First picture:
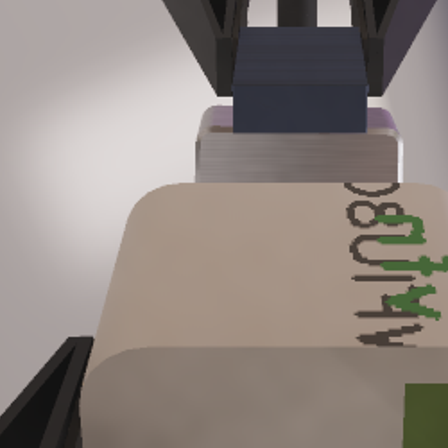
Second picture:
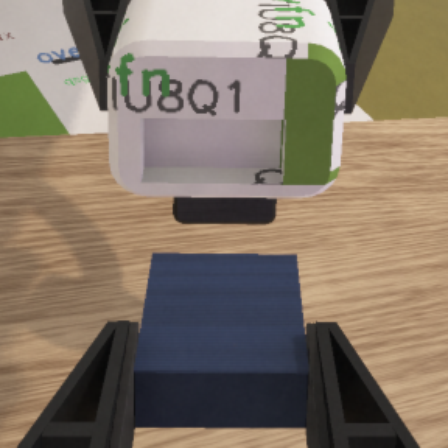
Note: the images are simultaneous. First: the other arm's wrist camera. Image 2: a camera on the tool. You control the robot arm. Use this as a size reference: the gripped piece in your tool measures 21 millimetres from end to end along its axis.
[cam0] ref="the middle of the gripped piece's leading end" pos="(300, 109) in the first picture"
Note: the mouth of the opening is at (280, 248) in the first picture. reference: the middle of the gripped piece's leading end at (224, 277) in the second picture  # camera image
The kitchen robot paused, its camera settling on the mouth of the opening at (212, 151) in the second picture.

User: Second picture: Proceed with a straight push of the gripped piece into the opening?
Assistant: Not yet. Swing the gripped piece's rear end 2° farther from the camera, pivoting on its leading end. Move the gripped piece 2.6 mm left and 2.3 mm closer to the camera. Then push it straight in.
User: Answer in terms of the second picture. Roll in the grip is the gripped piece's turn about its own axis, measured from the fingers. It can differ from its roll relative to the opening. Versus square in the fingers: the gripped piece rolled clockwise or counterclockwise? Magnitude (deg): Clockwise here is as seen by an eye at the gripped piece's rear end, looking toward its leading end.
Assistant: 0°
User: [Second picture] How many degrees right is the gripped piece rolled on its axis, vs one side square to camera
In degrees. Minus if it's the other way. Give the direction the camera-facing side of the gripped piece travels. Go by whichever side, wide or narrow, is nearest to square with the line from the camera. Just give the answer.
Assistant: 0
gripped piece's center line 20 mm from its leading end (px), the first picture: (299, 51)
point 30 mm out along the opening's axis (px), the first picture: (284, 114)
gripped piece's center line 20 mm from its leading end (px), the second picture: (221, 394)
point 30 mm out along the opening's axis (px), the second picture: (206, 275)
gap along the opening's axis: 27.8 mm
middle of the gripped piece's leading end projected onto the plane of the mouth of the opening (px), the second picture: (226, 162)
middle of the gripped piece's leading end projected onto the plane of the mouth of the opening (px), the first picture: (300, 232)
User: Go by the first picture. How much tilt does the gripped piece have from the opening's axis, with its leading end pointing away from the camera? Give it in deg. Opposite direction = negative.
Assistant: -2
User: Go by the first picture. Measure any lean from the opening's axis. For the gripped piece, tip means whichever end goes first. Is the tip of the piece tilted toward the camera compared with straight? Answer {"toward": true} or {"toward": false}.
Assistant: {"toward": true}
